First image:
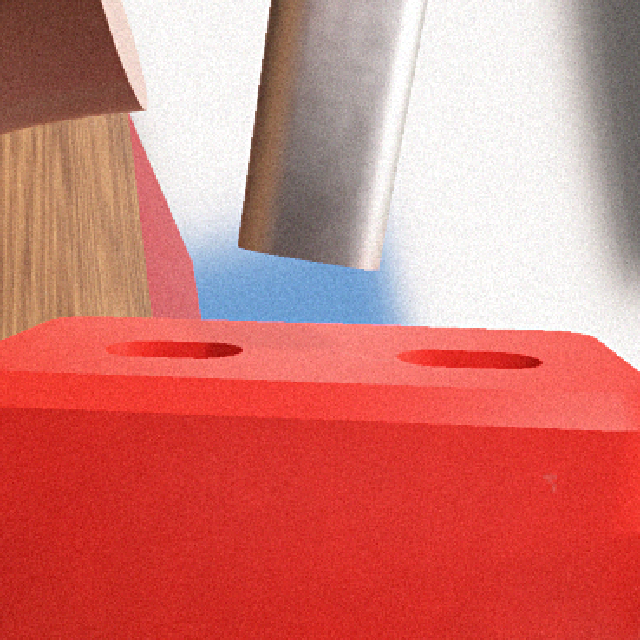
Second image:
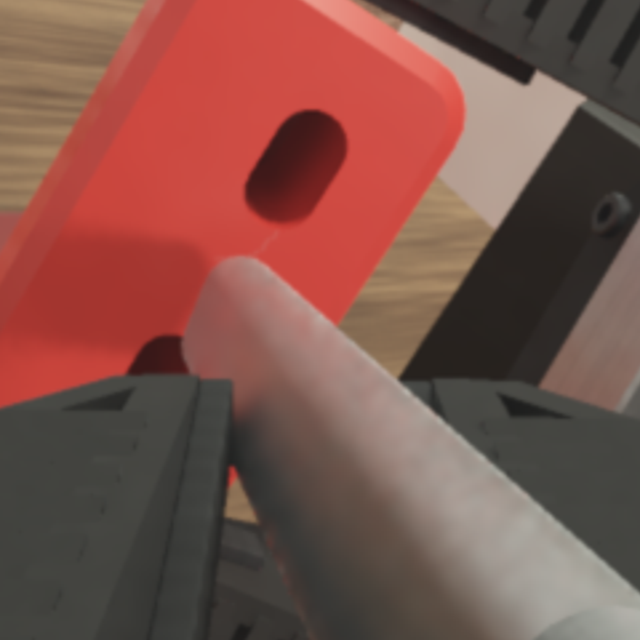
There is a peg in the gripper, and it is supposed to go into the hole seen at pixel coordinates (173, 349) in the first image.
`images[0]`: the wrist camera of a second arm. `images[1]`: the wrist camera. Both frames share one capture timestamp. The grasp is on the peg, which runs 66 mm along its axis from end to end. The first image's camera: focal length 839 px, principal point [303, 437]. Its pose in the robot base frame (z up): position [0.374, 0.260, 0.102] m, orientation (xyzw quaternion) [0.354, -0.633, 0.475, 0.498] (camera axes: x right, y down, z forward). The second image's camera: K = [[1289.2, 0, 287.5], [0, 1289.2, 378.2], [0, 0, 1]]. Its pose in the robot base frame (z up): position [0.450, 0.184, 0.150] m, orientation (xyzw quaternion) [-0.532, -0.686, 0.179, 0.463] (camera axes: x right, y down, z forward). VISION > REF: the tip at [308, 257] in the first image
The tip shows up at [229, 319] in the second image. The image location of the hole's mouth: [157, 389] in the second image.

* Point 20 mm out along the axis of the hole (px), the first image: [164, 42]
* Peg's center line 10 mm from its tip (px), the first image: [333, 100]
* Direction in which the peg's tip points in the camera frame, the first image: [-0.16, 0.95, 0.28]
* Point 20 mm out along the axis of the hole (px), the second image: [162, 496]
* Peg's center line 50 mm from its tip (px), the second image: [399, 555]
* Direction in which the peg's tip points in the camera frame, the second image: [-0.17, -0.22, 0.96]
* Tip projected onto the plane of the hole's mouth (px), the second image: [223, 293]
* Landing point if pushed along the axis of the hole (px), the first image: [307, 354]
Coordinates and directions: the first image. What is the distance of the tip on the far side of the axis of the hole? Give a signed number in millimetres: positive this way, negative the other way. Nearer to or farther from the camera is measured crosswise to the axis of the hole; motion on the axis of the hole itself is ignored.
-2.0
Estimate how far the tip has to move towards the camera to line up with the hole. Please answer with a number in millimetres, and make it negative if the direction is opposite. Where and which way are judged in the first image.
-2.0
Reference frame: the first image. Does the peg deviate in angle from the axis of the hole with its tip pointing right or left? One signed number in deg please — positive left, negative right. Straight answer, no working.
8
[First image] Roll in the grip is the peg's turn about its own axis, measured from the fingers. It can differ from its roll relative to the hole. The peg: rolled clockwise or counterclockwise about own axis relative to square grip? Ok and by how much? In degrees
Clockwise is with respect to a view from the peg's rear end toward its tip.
Clockwise, 22°
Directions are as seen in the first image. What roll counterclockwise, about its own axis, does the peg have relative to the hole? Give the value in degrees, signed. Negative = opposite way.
8
